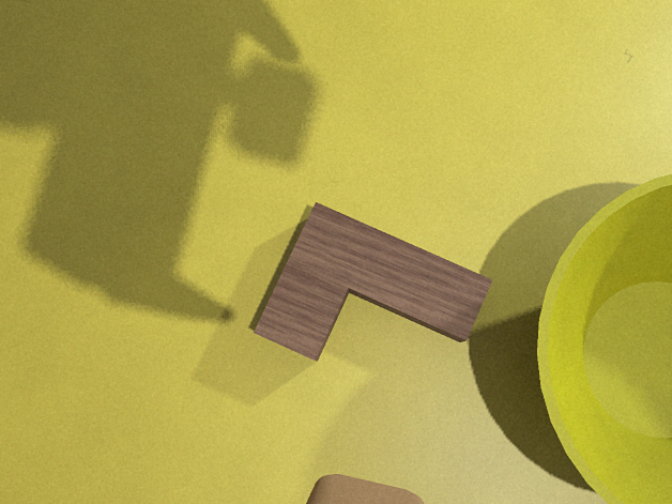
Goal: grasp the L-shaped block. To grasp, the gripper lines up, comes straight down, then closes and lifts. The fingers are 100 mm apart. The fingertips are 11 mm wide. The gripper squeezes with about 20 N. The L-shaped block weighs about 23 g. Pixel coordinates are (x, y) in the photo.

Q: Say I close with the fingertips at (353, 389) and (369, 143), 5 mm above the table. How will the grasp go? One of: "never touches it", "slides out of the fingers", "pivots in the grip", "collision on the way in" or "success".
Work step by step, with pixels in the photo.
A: Way in: clear.
The fingers overlap it by 9 mm from their tips.
Width at the pads: 30 mm
Once gripped, the pads press on it about 20° from head-on.
Weight: about 23 g
Center of mass: (364, 284), 8 mm horizontally from the middle of where it's gripped
The pads can hold that.
Answer: success
